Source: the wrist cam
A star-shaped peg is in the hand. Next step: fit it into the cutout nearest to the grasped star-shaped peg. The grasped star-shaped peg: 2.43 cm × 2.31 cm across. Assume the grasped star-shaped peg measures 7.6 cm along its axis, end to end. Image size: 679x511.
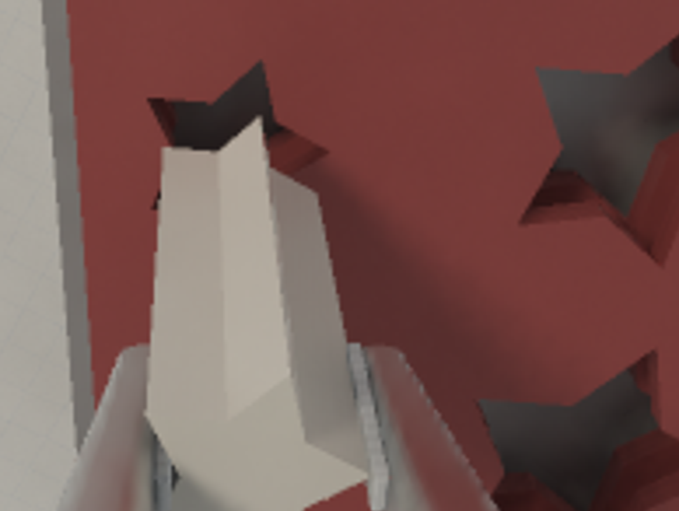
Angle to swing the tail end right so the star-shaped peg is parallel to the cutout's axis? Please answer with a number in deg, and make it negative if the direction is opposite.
0
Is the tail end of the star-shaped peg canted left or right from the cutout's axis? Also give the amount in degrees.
0 degrees
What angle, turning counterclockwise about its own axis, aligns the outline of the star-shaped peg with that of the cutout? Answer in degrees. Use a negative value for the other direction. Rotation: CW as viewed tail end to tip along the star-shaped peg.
0
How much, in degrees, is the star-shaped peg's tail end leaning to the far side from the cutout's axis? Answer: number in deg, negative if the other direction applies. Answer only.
0
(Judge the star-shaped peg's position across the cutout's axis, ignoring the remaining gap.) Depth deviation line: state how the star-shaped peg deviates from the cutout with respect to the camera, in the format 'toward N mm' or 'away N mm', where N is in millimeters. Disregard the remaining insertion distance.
away 2.4 mm
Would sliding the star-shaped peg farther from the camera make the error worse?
Yes
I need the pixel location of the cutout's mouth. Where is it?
(230,153)
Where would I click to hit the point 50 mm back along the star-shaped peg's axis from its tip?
(241,354)
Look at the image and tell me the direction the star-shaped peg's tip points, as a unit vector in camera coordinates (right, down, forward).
[0.00, -0.51, 0.86]
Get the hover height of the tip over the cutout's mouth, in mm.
10.5 mm
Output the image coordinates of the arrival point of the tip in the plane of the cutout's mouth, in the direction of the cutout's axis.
(231,168)
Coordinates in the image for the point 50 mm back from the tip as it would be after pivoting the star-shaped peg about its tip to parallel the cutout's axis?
(241,354)
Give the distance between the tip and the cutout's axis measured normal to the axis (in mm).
2.4 mm
